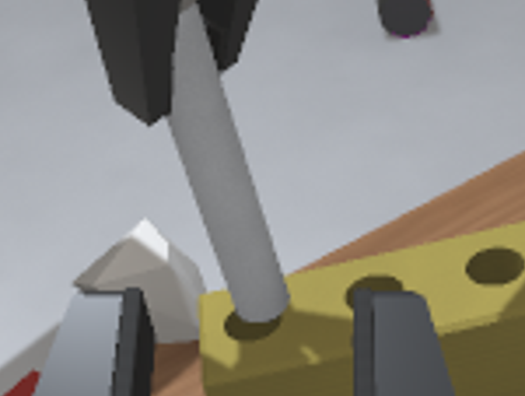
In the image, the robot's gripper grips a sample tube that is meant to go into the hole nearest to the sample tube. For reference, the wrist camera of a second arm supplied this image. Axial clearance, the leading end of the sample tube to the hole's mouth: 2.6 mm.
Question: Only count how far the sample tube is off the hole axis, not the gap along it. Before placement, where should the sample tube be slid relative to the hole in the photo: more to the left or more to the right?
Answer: It should be slid more to the left.
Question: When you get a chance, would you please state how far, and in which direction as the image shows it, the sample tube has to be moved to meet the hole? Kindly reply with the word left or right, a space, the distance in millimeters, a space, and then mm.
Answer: left 4 mm
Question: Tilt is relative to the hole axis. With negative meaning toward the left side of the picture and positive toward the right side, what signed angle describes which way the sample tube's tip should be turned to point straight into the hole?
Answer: -2°
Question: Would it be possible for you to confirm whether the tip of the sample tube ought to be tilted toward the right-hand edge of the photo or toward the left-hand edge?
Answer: It ought to be tilted toward the left-hand edge.
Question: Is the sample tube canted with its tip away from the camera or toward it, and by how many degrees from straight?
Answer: Tip away from the camera, 2°
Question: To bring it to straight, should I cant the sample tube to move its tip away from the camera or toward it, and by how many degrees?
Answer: Tip toward the camera, 2°
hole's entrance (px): (252, 321)
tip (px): (263, 305)
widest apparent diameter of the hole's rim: 60 px
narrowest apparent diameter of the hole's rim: 39 px
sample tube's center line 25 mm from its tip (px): (238, 233)
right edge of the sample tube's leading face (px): (287, 297)
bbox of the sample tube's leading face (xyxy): [239, 287, 288, 323]
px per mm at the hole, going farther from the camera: 2.5
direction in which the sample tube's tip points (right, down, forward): [0.21, 0.77, 0.60]
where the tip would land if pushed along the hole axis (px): (265, 312)
